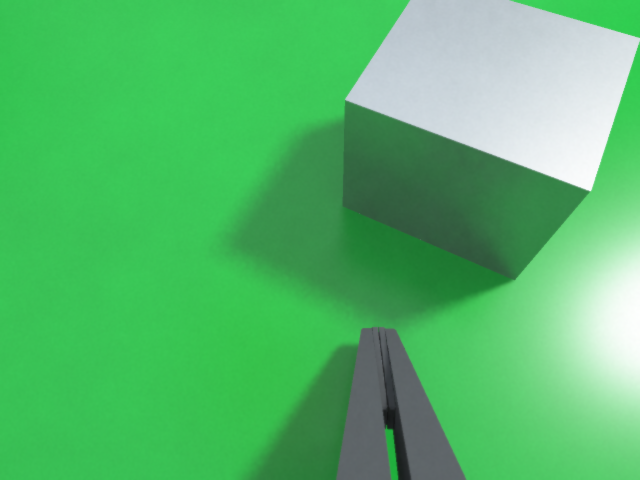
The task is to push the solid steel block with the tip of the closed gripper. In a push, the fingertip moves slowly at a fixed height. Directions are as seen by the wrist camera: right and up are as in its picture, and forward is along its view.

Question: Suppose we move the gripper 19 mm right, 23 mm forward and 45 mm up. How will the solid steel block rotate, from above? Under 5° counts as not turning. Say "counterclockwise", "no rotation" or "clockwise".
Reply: clockwise
